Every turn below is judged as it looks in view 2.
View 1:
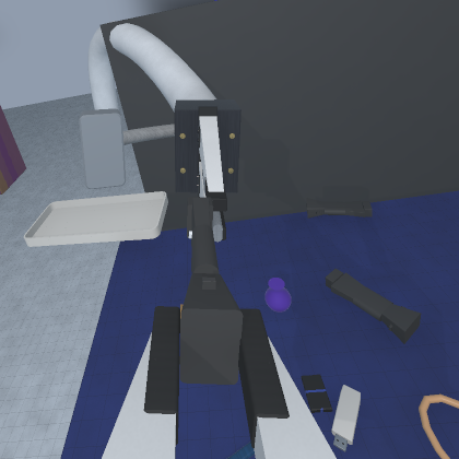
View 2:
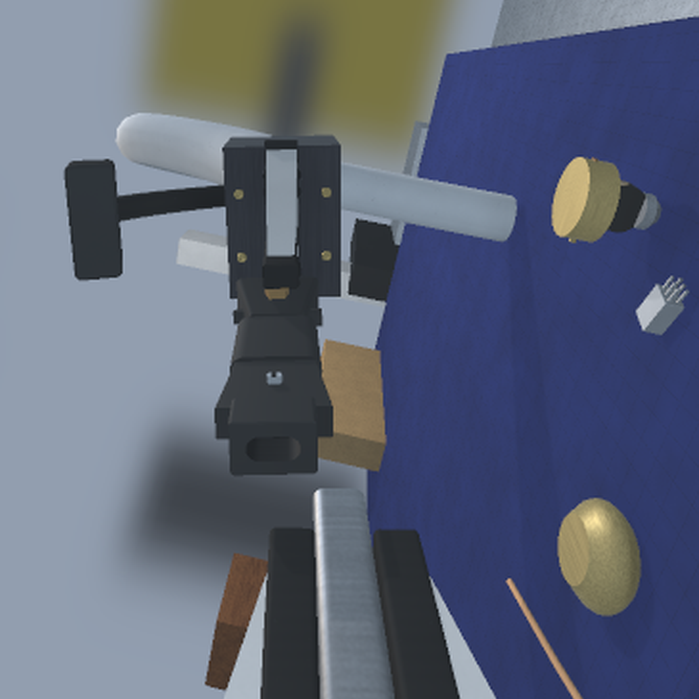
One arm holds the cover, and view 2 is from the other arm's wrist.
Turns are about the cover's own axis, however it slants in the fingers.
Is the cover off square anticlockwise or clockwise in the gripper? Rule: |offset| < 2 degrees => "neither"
neither
